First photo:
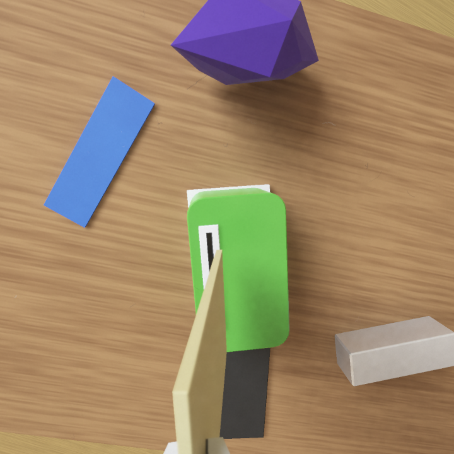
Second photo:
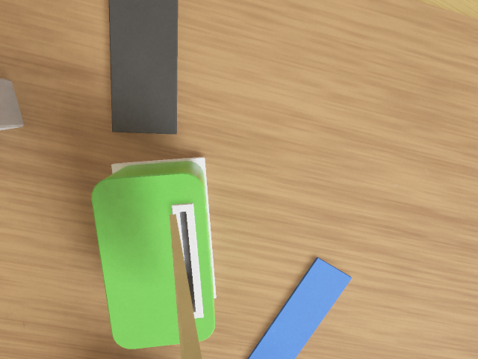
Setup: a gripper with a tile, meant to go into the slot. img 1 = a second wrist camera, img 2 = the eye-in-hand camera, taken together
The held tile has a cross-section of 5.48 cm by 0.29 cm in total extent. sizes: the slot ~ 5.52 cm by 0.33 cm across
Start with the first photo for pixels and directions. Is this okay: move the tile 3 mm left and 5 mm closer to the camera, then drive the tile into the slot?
No. Swing the tile's rear end 8° right, pivoting on its tip. Then make that move, and guide it straight in.

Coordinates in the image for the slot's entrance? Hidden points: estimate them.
[212, 280]

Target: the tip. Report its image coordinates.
[221, 301]

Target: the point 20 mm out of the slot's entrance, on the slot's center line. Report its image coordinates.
[214, 294]

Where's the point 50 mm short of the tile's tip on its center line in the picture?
[212, 365]

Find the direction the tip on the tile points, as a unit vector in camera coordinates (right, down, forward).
[0.05, -0.20, 0.98]

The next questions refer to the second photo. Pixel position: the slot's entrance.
[188, 263]

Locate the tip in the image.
[177, 272]

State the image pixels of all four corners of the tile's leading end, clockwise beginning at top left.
[169, 214], [175, 213], [184, 326], [178, 327]

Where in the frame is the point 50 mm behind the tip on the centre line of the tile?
[185, 342]

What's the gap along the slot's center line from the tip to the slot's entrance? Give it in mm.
19 mm

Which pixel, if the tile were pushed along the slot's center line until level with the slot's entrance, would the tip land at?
[180, 255]

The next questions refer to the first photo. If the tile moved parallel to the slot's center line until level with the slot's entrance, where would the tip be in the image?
[219, 287]

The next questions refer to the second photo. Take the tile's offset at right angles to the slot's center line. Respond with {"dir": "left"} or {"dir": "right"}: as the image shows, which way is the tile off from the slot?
{"dir": "left"}

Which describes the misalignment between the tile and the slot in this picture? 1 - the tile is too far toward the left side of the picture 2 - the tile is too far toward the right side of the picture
1
